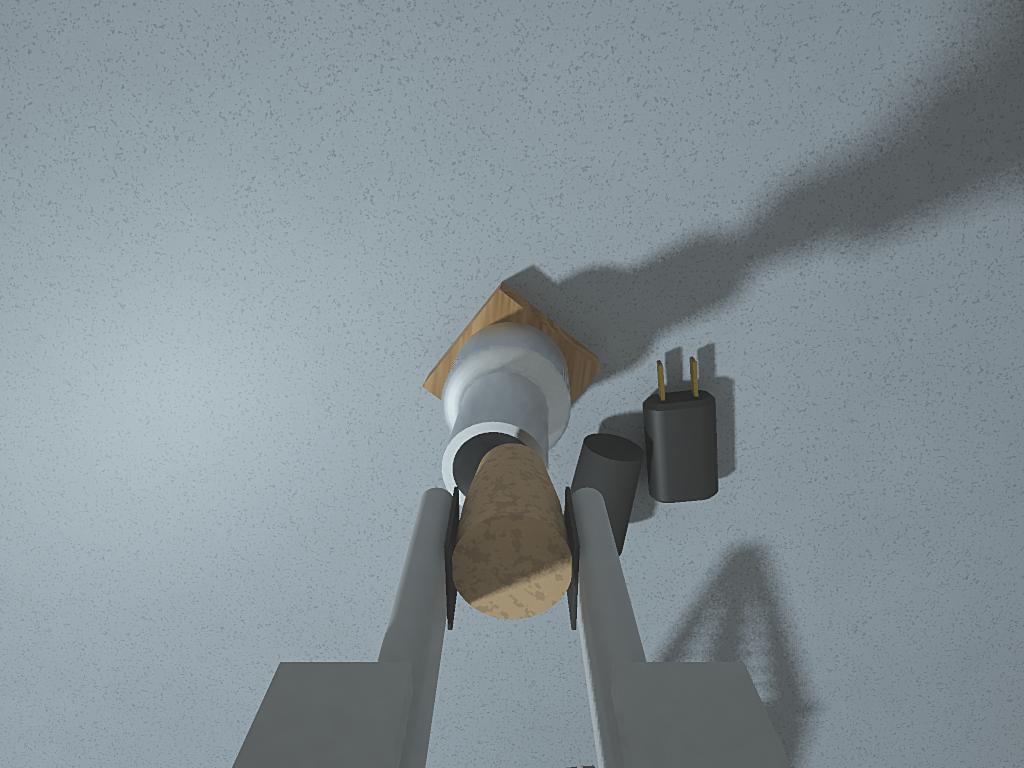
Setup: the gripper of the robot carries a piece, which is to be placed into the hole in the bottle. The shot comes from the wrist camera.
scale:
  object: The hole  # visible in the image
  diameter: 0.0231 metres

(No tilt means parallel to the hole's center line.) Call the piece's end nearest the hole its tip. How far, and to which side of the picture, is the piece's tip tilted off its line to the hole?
3° to the left
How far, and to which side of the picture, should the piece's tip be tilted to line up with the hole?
3° to the right
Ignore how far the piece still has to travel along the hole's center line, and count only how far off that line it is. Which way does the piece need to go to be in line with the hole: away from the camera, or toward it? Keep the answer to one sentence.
It needs to go away from the camera.
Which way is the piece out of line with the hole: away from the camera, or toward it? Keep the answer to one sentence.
It is out of line toward the camera.
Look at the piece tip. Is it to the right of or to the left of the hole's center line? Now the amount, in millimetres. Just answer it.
Right, 4.6 mm
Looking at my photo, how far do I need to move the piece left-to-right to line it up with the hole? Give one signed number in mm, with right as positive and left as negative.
-4.6 mm
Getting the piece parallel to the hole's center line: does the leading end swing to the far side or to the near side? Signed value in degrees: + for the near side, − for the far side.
2
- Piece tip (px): [512, 474]
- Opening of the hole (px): [494, 471]
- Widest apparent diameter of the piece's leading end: 68 px
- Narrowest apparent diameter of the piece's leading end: 61 px
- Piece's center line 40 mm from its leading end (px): [512, 568]
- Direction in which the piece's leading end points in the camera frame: [0.00, -0.32, 0.95]
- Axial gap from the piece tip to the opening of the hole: 10.5 mm
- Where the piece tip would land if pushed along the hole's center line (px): [514, 456]
